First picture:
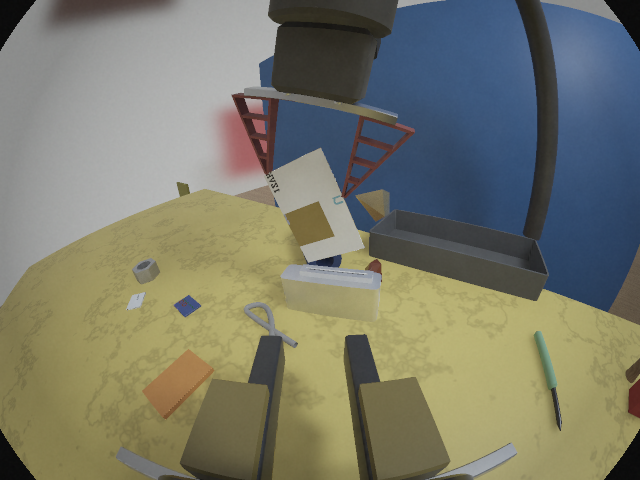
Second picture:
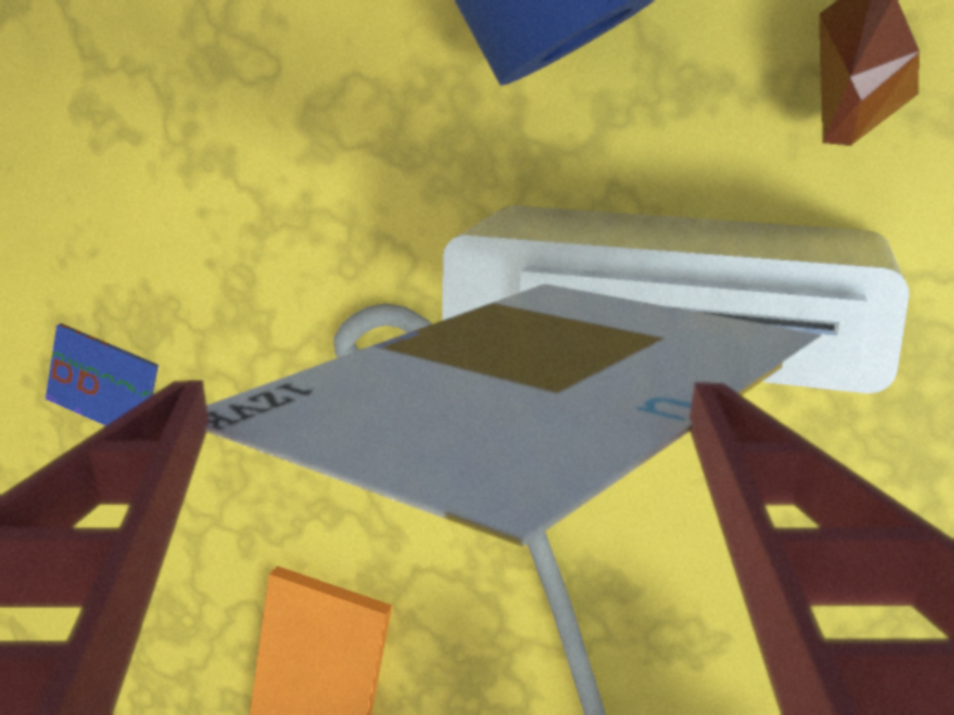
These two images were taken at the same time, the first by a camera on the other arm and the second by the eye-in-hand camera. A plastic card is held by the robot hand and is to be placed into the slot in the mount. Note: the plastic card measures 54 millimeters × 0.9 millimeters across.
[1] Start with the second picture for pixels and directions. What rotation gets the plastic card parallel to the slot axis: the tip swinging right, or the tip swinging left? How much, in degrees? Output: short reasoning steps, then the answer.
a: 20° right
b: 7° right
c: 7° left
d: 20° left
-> Tip at (672, 309)
50 mm back along its center line: (509, 386)
If it were straight, that would be at (631, 403)
The difference has a component of 122.6 px left
At about 7.33 px/mm, that's 122.6 / 7.33 = 16.7 mm
Its tail end leans asin(16.7 / 50) = 20° that way, so its tip points right
Answer: d

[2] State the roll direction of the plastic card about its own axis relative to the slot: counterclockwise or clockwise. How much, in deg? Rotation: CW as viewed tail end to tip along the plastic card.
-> 1° counterclockwise

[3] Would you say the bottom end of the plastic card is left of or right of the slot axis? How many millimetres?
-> 2.4 mm left

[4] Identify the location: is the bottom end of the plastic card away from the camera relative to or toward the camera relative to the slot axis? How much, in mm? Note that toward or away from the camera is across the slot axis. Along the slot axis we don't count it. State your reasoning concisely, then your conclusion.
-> The second picture: tip at (672, 309), slot at (684, 314)
The first picture: tip at (335, 255), slot at (335, 271)
Let g be the gap along the axis, d the offset away from the second picture's camera, and s the offset to the right in the second picture
s ≈ -2.4 mm
In the second picture it looks -0.1 mm out along the axis: 0.27 g + 0.96 d + 0.02 s = -0.1
In the first picture it looks 13.3 mm out along the axis: 0.83 g - 0.48 d - 0.3 s = 13.3
Solving: g = 13.0 mm, d = -3.7 mm
Answer: 3.7 mm toward

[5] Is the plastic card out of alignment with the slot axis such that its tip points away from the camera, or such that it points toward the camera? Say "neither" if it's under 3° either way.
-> toward

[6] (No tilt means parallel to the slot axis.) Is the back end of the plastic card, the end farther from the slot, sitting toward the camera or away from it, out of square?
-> Away from it

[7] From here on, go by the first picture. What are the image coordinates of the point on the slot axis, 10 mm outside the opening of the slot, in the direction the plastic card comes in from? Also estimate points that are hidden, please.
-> (335, 261)

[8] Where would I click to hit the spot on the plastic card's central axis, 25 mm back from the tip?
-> (323, 230)

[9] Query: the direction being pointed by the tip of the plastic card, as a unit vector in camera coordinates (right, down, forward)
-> [0.41, 0.85, 0.32]

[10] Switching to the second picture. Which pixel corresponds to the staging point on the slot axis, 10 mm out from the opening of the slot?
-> (679, 328)

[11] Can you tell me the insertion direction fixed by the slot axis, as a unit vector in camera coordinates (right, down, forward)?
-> [0.28, -0.29, 0.91]

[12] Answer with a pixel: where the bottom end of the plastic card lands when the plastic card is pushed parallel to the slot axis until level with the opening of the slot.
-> (679, 291)

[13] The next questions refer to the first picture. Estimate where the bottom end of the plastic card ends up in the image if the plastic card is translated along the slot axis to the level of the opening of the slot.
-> (335, 268)

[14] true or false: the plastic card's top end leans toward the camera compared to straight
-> false

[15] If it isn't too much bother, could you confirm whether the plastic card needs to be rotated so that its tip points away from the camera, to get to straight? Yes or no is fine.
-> Yes

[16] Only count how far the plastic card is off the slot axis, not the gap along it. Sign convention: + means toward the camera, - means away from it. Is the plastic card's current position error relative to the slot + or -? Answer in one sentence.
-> The error is -.

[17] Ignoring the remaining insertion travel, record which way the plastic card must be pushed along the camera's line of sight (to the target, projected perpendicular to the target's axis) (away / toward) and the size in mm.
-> Toward, 4.5 mm
